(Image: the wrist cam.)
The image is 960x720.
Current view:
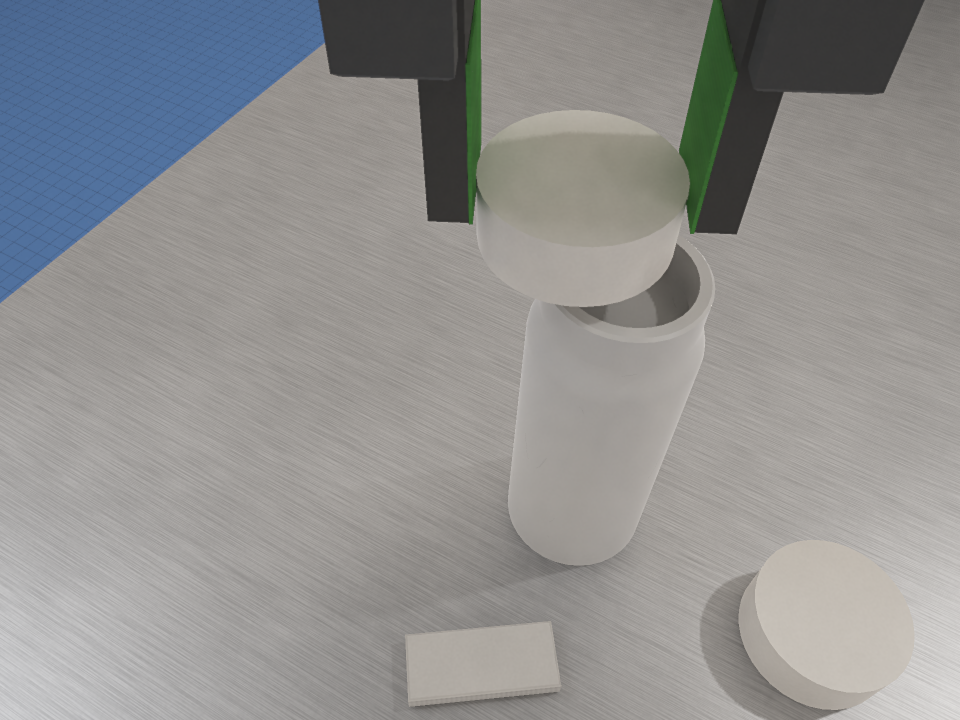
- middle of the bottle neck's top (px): (629, 274)
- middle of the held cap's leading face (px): (575, 234)
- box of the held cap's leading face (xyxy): [477, 172, 673, 307]
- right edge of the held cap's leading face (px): (673, 250)
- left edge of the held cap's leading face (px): (479, 220)
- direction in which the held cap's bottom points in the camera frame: [0.01, 0.62, 0.79]
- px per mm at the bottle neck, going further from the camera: 3.9
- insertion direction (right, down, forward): [-0.02, 0.61, 0.79]
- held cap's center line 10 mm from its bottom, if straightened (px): (581, 192)
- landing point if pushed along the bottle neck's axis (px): (572, 250)

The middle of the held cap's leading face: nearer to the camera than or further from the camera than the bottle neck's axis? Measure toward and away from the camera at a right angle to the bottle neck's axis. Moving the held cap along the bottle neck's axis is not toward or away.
further

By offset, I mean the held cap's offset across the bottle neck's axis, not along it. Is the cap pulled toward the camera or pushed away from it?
pushed

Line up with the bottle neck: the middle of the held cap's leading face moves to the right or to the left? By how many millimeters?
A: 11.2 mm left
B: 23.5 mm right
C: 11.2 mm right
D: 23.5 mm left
C

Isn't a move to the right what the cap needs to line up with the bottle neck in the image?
Yes
